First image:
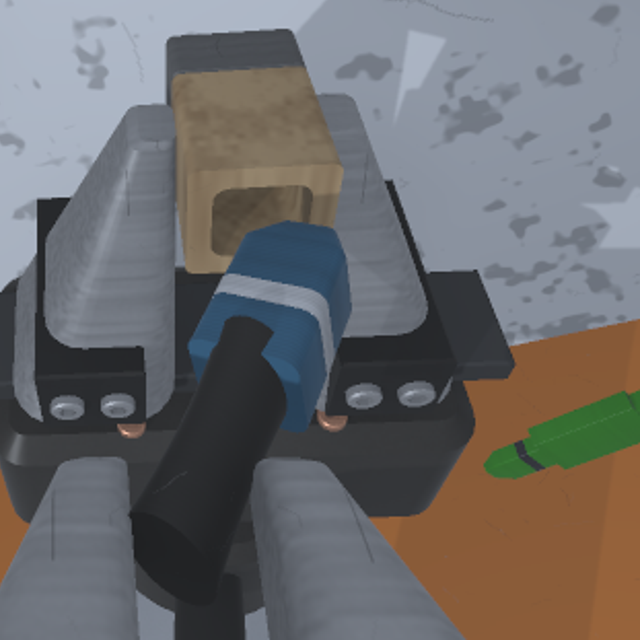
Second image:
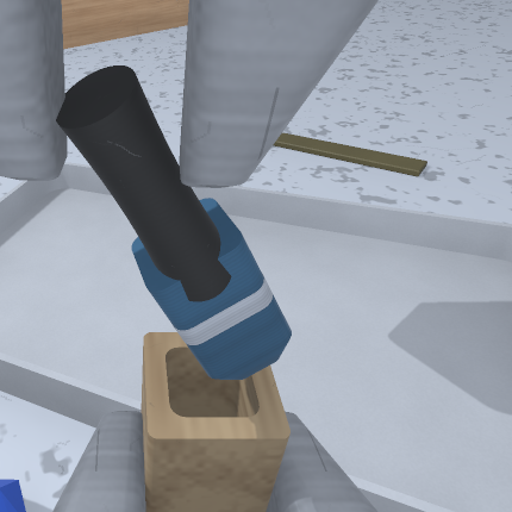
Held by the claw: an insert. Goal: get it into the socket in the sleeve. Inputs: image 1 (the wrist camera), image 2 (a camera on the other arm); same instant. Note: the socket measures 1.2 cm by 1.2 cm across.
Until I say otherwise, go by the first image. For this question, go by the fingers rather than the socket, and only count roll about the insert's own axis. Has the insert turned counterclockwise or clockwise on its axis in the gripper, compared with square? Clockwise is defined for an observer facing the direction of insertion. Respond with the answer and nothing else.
counterclockwise

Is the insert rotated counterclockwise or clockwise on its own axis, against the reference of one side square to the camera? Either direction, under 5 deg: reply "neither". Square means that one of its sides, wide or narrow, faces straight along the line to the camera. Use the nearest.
counterclockwise

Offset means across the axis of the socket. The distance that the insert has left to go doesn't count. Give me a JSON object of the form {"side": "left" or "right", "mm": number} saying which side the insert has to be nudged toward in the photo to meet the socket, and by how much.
{"side": "left", "mm": 5.1}

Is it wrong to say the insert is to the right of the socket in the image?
No

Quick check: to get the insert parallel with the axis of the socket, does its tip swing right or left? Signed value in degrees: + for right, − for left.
-28

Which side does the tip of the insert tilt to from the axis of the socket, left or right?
right

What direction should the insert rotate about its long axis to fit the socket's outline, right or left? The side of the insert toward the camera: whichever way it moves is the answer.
right

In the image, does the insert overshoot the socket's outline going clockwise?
No.
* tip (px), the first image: (310, 244)
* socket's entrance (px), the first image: (260, 222)
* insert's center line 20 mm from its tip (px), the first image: (252, 374)
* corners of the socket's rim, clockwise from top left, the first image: (213, 189), (315, 184), (304, 252), (210, 257)
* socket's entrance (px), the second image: (210, 379)
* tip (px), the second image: (249, 352)
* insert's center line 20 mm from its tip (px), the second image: (188, 251)
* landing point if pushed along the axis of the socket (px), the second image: (244, 375)
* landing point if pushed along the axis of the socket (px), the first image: (302, 215)

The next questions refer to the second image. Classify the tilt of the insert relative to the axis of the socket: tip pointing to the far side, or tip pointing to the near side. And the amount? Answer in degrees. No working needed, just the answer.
10 deg to the far side

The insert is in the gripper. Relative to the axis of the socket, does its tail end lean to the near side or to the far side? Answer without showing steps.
near side
